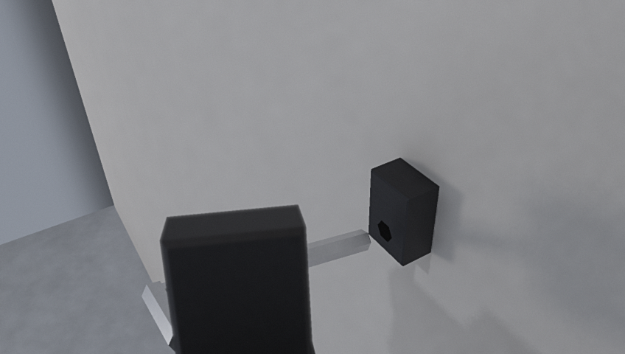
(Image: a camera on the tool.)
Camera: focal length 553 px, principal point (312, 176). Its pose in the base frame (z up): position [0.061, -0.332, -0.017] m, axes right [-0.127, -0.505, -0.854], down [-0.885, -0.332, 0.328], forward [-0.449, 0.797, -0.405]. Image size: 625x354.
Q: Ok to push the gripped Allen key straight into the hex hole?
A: Not yet. Swing the gripped Allen key's tail end 7.5° toward the bottom of the picture and 4.6° to the far side, pivoting on its leading end. Twist it 17.0° clockwise, as seen from its tail end. Then push it straight in.

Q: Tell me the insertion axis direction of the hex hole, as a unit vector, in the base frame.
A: [0.00, 0.00, -1.00]

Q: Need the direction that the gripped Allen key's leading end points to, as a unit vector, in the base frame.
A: [-0.15, -0.02, -0.99]
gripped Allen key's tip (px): (365, 239)
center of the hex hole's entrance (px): (384, 231)
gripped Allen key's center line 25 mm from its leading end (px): (303, 256)
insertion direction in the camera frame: [0.85, -0.33, 0.41]
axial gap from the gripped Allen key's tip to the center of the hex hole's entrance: 8 mm
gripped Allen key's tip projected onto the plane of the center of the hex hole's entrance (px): (384, 230)
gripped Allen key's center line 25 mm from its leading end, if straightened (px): (305, 267)
